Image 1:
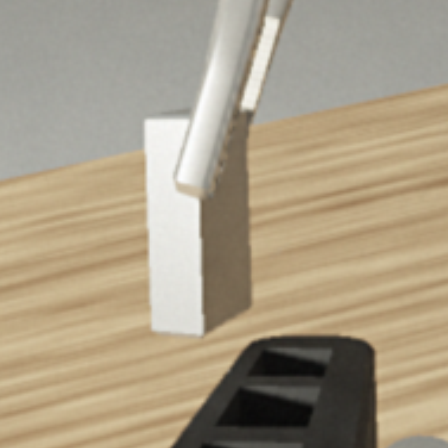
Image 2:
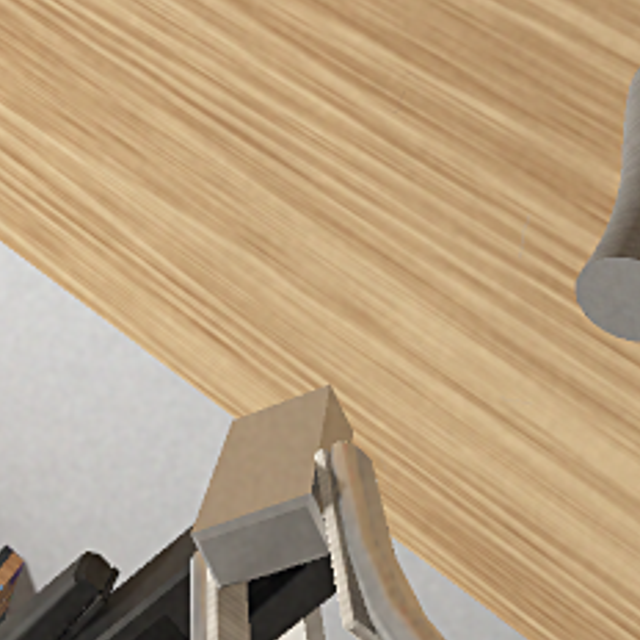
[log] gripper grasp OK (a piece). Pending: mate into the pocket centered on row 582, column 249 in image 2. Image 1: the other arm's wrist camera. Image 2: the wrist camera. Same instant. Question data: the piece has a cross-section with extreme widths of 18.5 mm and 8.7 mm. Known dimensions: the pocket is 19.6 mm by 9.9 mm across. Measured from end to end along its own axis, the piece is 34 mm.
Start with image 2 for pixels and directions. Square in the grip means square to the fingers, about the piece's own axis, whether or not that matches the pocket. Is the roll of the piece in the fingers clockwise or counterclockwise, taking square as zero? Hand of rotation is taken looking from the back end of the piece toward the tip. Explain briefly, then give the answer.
Across its tip, its midline runs from x=249, y=438 to x=336, y=406
Square in the fingers, that would run from x=257, y=450 to x=328, y=394
So it's rolled about 17° clockwise
So: clockwise

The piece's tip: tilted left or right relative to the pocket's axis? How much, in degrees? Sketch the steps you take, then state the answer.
Tip at x=292, y=422
30 mm back along its center line: x=267, y=529
If it were straight, that would be at x=283, y=516
The difference has a component of 14.4 px left
At about 7.33 px/mm, that's 14.4 / 7.33 = 2.0 mm
Its back end leans asin(2.0 / 30) = 4° that way, so its tip points right
So: right, 4°

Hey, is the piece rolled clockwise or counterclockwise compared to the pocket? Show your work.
Across its tip, its midline runs from x=249, y=438 to x=336, y=406
Matched to the pocket, that would run from x=257, y=450 to x=328, y=394
So it's rolled about 17° clockwise
So: clockwise

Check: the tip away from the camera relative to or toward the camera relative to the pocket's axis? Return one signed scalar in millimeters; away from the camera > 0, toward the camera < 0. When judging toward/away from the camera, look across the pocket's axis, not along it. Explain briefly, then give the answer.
Image 2: tip at x=292, y=422, pocket at x=249, y=582
Image 1: tip at x=204, y=323, pocket at x=291, y=361
Let g be the gap along the axis, d the offset away from image 2's camera, and s the offset to the right in image 2
s ≈ 3.8 mm
In image 2 it looks -24.7 mm out along the axis: 0.53 g + 0.85 d - 0.02 s = -24.7
In image 1 it looks 6.0 mm out along the axis: 0.98 g - 0.15 d + 0.11 s = 6.0
Solving: g = 1.2 mm, d = -29.7 mm
So: -29.7

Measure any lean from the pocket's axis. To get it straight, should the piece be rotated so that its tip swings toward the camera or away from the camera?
Away from the camera

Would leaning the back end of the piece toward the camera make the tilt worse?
No
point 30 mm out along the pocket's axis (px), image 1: x=287, y=137
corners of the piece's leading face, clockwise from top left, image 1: x=160, y=335, x=208, y=309, x=245, y=312, x=200, y=338
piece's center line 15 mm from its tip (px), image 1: x=201, y=229
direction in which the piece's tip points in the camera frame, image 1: [0.03, 1.00, 0.00]
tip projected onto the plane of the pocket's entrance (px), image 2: x=292, y=420
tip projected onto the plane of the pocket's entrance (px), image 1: x=204, y=330
